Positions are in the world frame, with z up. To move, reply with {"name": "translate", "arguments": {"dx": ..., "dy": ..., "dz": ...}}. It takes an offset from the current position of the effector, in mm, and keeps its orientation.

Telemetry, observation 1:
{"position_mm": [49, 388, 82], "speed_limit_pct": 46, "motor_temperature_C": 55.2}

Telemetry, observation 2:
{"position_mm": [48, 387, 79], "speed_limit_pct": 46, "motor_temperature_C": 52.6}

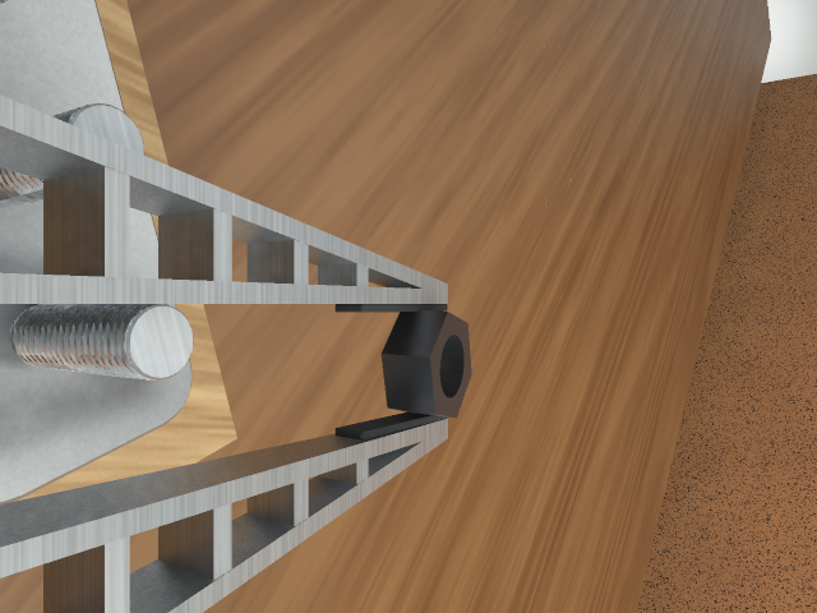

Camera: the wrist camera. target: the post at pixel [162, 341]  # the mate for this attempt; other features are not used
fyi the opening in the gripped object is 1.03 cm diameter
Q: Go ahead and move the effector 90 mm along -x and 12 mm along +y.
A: {"name": "translate", "arguments": {"dx": -90, "dy": 12, "dz": 0}}

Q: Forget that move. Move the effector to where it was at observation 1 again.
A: {"name": "translate", "arguments": {"dx": 1, "dy": 1, "dz": 3}}

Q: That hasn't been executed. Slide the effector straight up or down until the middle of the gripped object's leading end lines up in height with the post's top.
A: {"name": "translate", "arguments": {"dx": 0, "dy": 0, "dz": -9}}
